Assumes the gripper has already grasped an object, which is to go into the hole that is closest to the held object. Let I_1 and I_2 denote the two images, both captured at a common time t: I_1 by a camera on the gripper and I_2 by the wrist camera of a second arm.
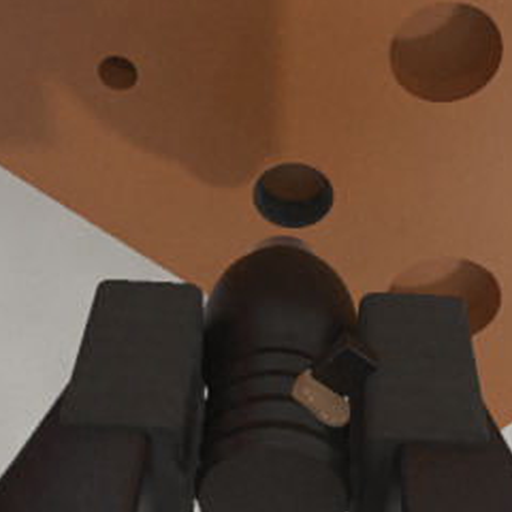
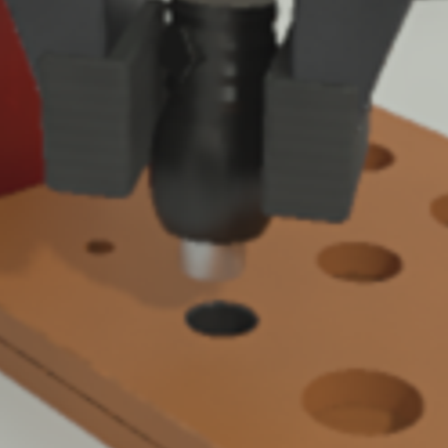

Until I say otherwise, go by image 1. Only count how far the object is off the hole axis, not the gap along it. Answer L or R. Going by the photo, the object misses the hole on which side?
L
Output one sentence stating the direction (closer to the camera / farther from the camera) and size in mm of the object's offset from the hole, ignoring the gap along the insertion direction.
The object is 3 mm farther from the camera.
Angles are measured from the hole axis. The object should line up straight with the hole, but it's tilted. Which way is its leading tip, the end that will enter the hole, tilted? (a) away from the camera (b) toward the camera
a
